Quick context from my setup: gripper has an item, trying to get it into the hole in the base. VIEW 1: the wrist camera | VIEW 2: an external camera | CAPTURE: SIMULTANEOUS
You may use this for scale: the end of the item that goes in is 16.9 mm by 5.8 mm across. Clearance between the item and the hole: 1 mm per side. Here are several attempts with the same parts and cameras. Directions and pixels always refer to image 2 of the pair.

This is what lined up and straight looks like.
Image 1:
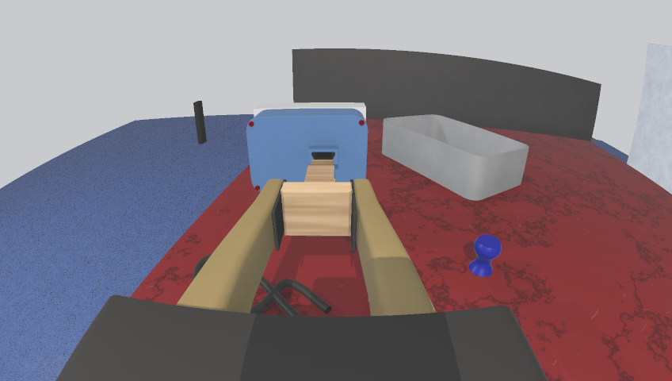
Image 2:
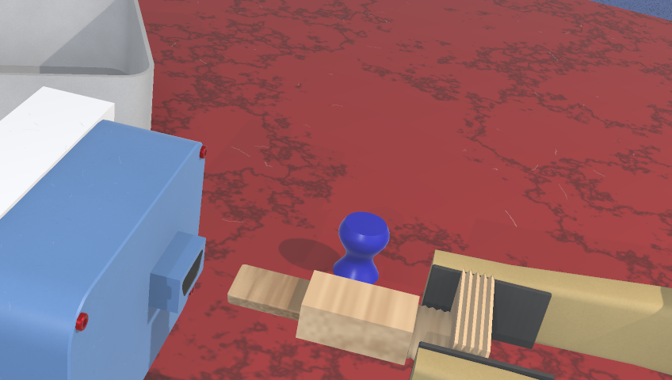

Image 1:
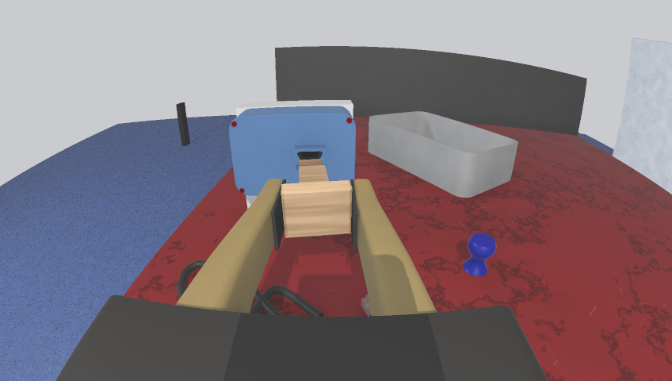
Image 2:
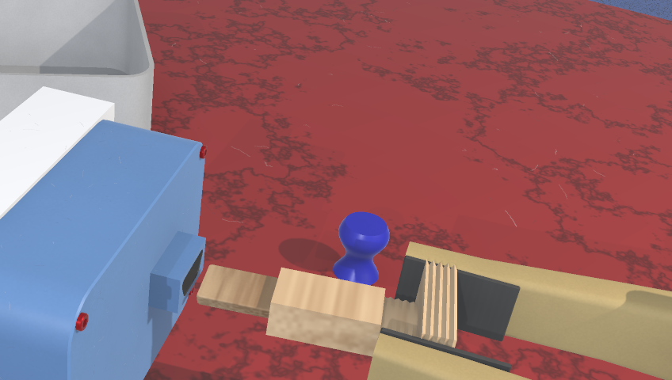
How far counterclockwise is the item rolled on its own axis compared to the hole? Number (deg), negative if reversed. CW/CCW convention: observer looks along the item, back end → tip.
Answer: 0
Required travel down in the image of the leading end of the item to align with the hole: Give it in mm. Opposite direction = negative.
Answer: -2.6
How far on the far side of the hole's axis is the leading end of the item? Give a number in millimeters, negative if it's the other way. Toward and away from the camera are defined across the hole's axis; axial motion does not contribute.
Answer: 2.6
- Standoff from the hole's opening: 3.7 mm

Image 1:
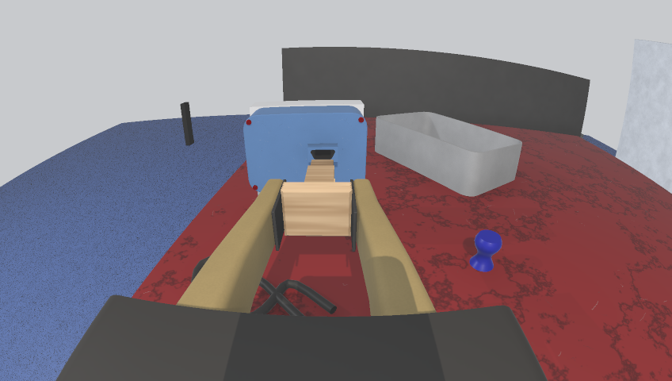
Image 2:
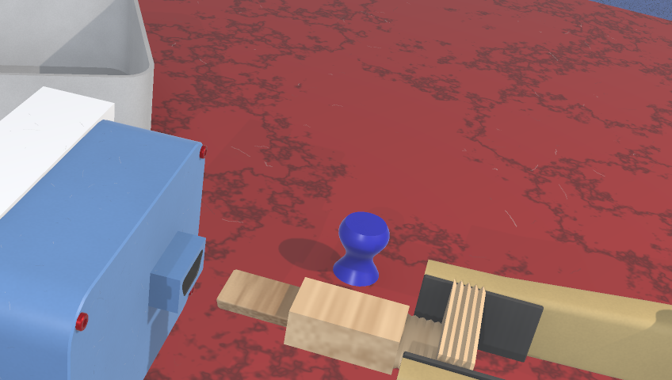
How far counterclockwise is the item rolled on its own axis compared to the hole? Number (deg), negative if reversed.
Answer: 0
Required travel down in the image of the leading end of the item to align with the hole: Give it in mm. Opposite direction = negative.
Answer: -2.2
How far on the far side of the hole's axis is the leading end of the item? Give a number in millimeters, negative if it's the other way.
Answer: 1.5
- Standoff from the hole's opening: 11.2 mm

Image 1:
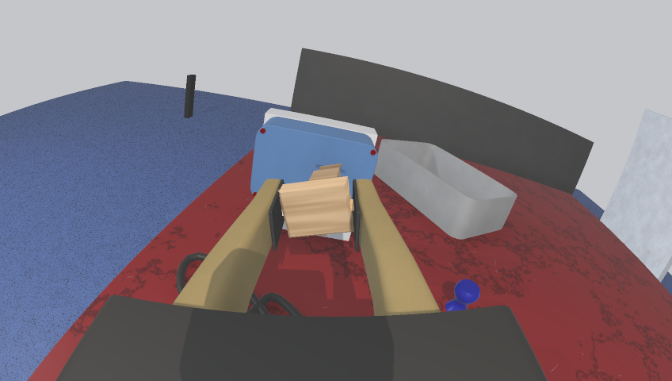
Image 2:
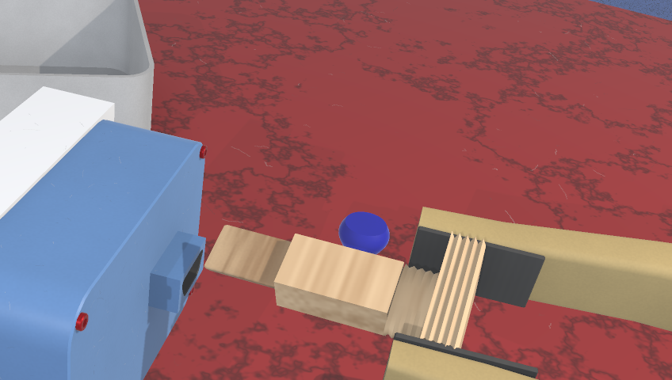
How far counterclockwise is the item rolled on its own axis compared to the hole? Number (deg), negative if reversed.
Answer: 21
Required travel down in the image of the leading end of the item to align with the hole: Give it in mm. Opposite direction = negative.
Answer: 9.2
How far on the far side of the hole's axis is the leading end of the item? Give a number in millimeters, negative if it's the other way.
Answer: -7.6
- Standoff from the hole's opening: 6.7 mm

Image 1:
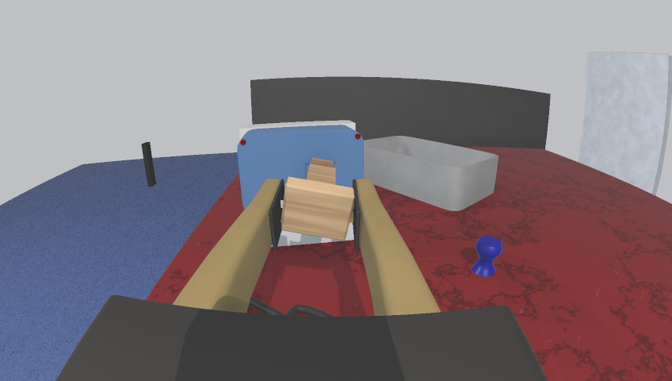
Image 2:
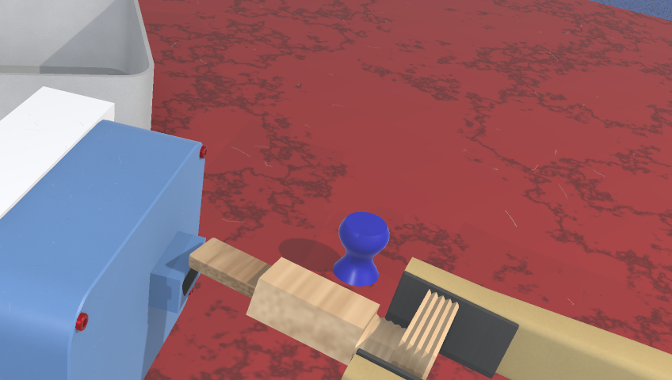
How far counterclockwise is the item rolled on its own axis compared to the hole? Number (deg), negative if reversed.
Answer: -11
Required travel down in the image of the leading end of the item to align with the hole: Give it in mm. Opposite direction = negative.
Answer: 7.1
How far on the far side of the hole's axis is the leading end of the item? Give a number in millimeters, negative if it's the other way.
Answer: -4.9
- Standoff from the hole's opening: 1.4 mm
